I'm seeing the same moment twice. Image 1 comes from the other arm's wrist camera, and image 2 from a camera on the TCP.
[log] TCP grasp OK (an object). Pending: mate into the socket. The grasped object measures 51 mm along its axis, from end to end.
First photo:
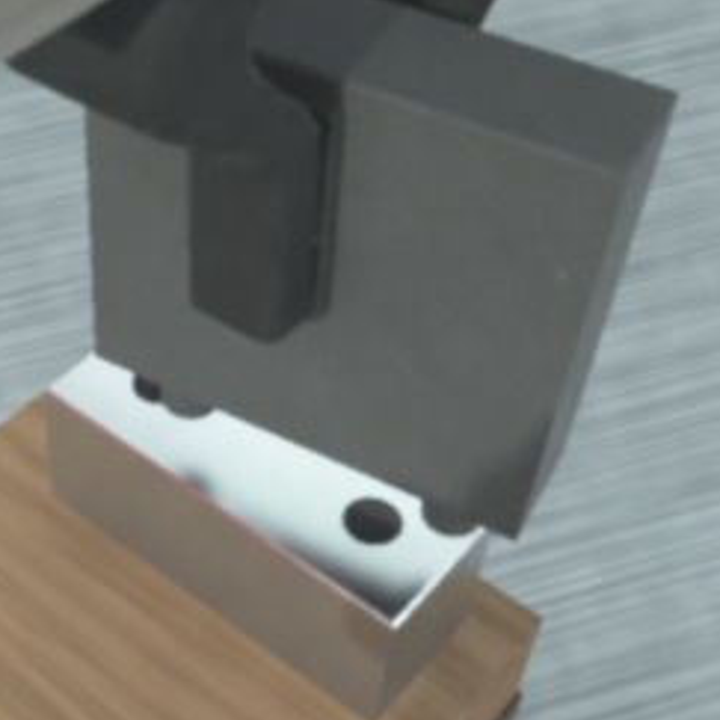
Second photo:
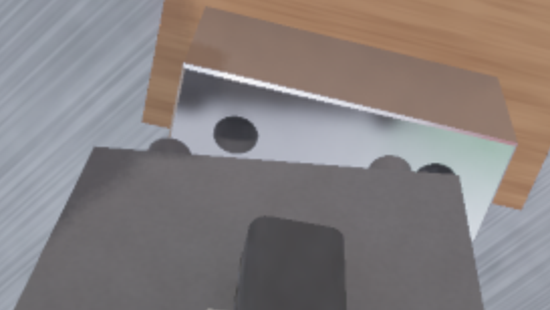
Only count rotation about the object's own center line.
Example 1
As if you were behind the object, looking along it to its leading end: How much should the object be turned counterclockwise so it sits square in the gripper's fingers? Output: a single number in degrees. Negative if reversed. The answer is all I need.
-9
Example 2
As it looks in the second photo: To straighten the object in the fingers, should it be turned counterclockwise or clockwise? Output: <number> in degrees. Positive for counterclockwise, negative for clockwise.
-9
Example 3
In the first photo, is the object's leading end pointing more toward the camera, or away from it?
Away
